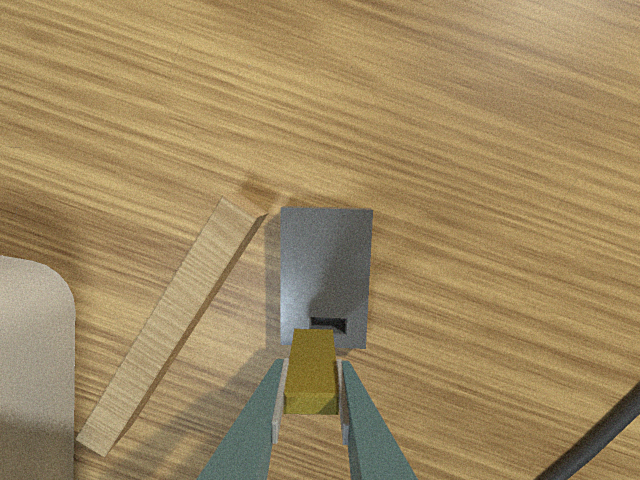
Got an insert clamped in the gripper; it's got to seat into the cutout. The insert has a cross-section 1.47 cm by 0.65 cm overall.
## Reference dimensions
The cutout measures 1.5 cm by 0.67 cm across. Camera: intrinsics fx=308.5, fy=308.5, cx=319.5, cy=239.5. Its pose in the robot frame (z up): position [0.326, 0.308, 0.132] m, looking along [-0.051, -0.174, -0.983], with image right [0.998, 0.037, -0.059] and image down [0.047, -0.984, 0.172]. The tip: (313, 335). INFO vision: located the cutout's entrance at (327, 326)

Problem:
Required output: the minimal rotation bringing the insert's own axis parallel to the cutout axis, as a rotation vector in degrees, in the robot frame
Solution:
[0, -4, 0]
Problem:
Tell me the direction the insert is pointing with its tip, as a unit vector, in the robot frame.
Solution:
[-0.07, 0.00, -1.00]
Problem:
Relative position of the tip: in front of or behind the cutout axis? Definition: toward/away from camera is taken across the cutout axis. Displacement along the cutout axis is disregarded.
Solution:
In front
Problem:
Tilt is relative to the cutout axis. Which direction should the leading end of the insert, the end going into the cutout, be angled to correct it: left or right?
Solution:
right
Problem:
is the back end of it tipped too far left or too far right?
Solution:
right
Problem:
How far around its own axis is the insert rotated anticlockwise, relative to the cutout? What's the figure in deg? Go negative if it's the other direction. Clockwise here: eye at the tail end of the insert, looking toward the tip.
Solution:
0
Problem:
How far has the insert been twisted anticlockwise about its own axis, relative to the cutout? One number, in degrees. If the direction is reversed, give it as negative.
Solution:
0
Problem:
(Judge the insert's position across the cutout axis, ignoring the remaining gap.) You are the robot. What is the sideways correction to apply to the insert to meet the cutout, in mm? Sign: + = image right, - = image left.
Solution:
+5 mm
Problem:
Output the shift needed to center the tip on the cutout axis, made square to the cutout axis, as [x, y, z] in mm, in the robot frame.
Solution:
[5.3, -1.1, 0.0]
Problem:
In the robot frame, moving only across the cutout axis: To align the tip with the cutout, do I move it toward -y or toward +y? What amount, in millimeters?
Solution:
-y, 1 mm
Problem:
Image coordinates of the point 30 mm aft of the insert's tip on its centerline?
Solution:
(311, 385)
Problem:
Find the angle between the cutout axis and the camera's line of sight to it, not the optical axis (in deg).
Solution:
26°
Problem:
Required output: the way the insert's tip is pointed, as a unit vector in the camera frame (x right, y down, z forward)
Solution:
[-0.01, -0.17, 0.99]
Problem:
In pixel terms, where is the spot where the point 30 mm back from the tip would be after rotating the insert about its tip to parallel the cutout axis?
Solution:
(305, 385)
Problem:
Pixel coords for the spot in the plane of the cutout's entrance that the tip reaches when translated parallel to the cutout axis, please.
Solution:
(315, 323)
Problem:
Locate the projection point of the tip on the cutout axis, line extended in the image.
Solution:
(326, 339)
